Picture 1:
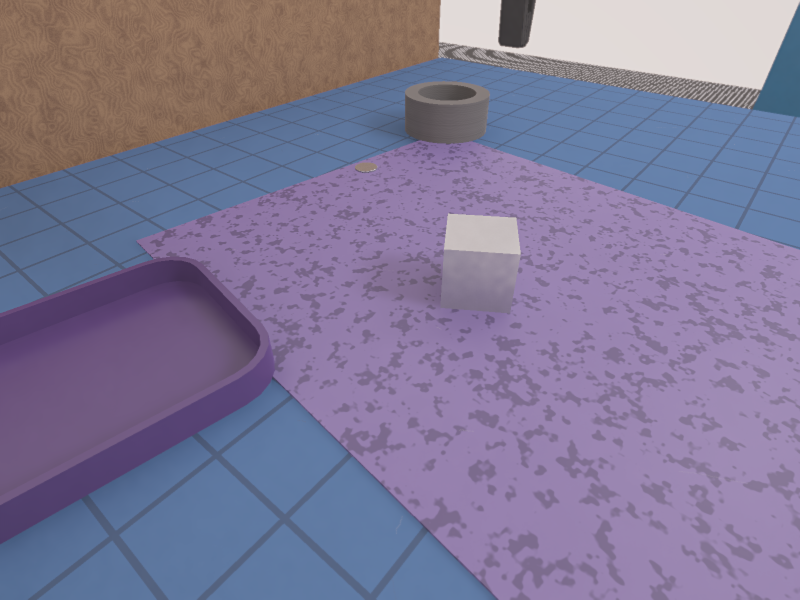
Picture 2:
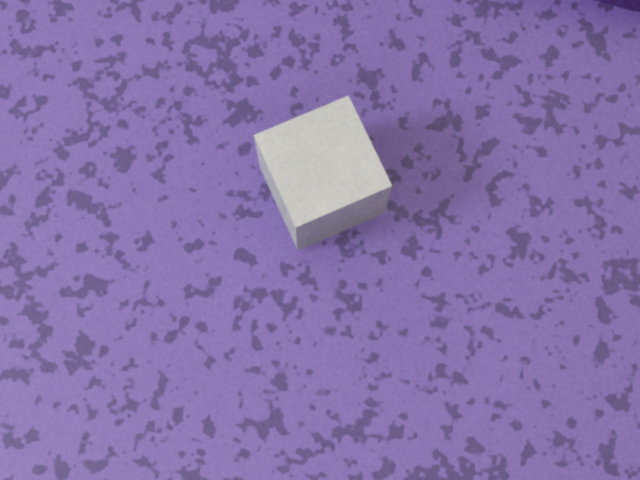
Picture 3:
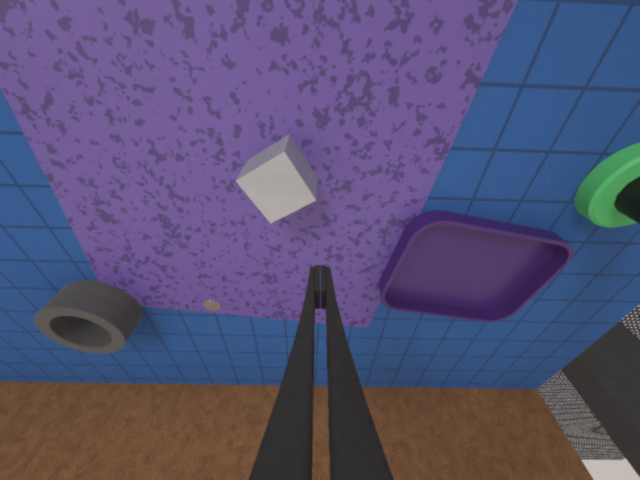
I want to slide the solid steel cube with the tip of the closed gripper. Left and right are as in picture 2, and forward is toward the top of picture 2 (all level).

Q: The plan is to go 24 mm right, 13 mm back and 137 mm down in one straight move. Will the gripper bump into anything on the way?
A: Yes
